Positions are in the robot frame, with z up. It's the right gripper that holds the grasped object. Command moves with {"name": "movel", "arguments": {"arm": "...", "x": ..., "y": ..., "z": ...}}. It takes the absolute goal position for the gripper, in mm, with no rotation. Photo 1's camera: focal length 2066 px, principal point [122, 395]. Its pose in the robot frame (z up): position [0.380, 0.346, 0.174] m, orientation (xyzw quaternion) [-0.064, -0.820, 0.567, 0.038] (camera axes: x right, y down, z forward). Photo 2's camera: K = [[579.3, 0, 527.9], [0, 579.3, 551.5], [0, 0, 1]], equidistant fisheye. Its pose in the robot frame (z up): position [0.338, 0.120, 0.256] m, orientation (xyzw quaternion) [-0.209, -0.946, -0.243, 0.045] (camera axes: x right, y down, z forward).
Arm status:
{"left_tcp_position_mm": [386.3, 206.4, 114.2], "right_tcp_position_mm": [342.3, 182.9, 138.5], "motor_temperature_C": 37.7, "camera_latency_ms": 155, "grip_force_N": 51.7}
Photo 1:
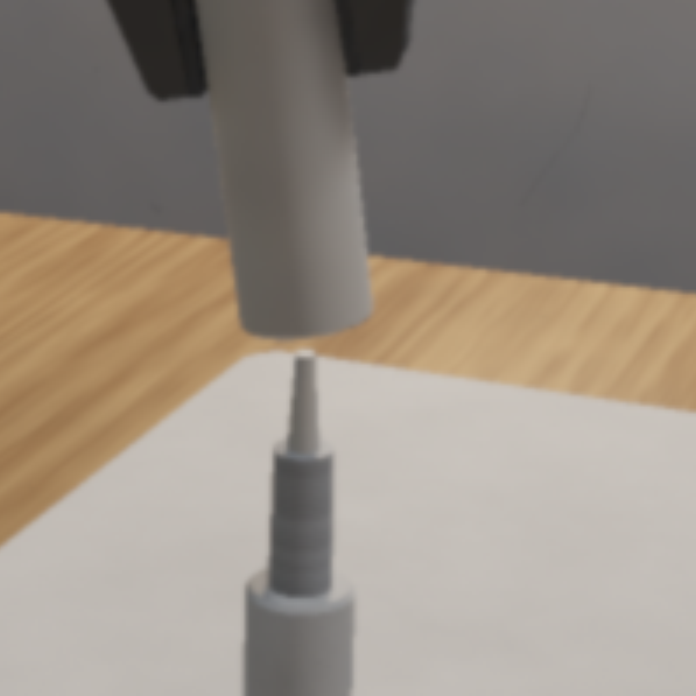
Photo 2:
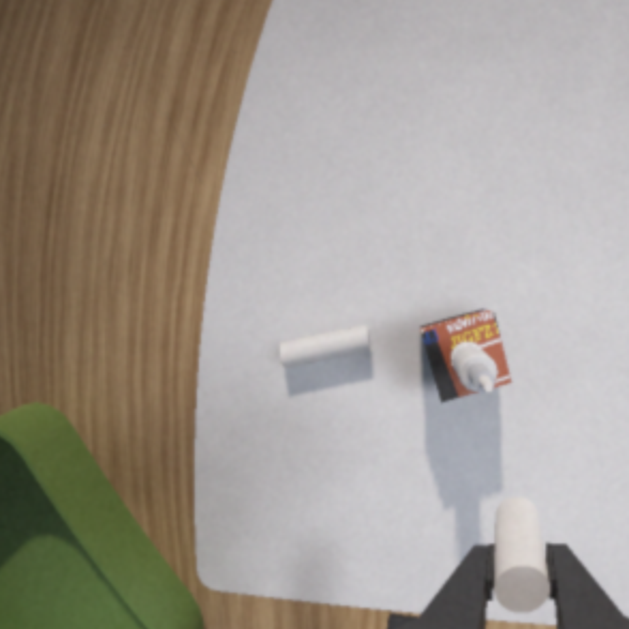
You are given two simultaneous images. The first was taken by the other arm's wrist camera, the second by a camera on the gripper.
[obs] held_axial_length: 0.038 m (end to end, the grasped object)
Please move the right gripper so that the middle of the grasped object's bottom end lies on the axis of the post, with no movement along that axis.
{"name": "movel", "arguments": {"arm": "right", "x": 334.7, "y": 151.8, "z": 138.5}}
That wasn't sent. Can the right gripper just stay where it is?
{"name": "movel", "arguments": {"arm": "right", "x": 342.3, "y": 182.9, "z": 138.5}}
